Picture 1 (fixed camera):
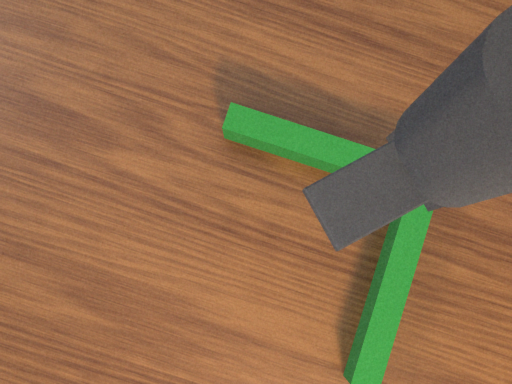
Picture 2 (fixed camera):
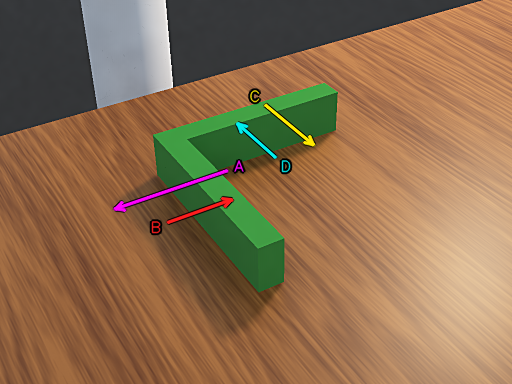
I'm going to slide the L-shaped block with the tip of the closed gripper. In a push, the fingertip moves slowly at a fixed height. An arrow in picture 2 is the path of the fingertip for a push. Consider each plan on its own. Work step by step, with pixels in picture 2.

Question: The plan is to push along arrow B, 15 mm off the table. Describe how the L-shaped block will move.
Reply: Center of mass: (236, 165)
Path: (168, 222) to (231, 199)
Looking along the push, its line passes 30 mm right of the center of mass.
Pushing on the right turns it counterclockwise.
Answer: It slides, and turns counterclockwise by about 15° (seen from above).

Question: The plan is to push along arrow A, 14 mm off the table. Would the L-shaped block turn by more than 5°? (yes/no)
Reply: Center of mass: (236, 165)
Path: (226, 170) to (115, 208)
Looking along the push, its line passes 2 mm right of the center of mass.
That leaves almost no lever to turn it.
Answer: no
